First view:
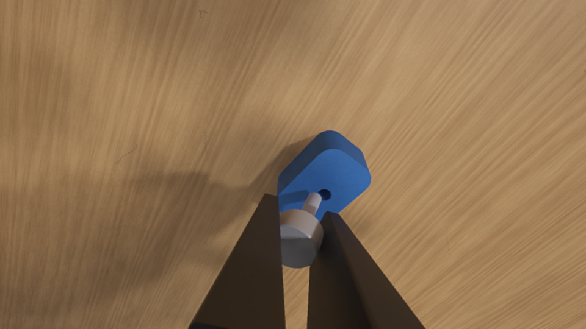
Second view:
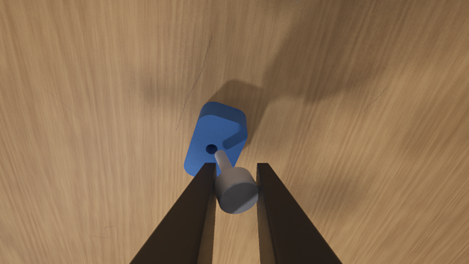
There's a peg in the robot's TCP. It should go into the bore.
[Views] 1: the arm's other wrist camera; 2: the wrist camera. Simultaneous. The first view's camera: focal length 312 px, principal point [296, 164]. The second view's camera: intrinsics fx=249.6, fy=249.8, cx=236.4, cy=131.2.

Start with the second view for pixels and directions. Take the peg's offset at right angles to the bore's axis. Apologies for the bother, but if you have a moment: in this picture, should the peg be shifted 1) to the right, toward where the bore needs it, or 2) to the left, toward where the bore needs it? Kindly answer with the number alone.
2
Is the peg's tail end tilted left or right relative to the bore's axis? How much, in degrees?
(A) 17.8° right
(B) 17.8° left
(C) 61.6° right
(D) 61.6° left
A
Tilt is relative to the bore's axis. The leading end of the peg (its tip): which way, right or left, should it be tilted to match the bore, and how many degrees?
Right, 17.8°
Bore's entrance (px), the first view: [323, 195]
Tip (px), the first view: [314, 198]
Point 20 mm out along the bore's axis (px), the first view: [327, 227]
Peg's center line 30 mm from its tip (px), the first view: [292, 243]
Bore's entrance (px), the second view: [211, 149]
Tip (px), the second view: [220, 154]
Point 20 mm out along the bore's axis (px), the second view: [208, 173]
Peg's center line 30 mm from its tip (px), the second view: [238, 194]
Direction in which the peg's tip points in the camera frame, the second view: [-0.31, -0.47, 0.83]
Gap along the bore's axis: 4.4 mm
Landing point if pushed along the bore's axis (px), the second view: [220, 149]
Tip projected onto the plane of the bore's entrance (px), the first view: [314, 191]
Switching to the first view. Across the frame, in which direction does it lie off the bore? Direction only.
left
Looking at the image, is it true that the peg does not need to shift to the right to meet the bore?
No
